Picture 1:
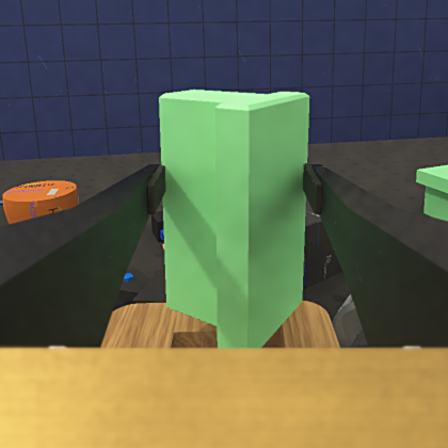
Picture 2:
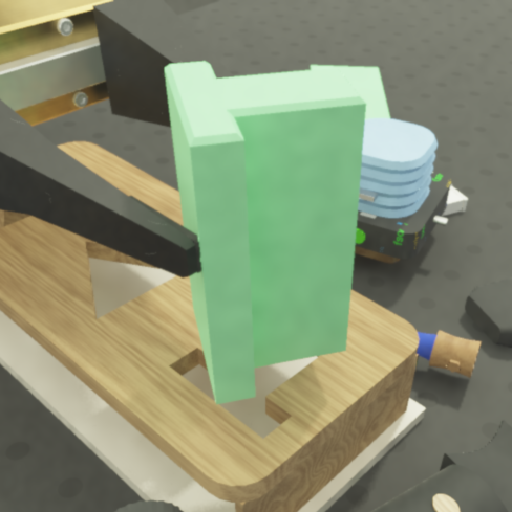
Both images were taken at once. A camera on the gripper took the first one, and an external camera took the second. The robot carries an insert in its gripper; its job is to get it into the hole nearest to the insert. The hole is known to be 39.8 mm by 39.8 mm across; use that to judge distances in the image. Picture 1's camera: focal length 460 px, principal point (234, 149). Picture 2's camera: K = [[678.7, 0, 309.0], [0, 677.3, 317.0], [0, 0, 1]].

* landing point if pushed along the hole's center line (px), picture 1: (228, 341)
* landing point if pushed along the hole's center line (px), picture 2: (271, 370)
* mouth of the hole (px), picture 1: (228, 347)
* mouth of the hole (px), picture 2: (263, 365)
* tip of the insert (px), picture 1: (227, 314)
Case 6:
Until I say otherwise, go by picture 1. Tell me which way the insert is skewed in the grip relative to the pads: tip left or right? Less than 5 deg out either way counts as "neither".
neither
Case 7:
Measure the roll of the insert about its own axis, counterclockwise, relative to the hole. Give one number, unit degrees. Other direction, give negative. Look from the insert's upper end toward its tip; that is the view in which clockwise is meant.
-32
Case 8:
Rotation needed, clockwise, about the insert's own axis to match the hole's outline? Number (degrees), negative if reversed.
-32
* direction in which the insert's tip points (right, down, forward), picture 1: [0.00, 0.98, 0.22]
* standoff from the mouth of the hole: 10.7 mm
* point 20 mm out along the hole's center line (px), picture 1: (226, 295)
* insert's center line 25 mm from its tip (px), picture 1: (226, 247)
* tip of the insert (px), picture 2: (271, 344)
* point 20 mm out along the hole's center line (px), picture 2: (262, 314)
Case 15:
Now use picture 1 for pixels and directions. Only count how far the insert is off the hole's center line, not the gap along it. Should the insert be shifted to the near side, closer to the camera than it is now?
Yes
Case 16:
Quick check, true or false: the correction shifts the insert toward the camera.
True
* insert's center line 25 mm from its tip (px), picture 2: (270, 276)
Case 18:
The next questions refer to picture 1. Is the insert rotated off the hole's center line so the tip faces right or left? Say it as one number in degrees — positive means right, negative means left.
-1
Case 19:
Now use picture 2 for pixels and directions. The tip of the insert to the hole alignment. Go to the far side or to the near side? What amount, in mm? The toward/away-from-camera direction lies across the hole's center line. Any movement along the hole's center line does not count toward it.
2.4 mm to the far side
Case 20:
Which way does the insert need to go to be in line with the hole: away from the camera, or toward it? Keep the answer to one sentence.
It needs to go away from the camera.
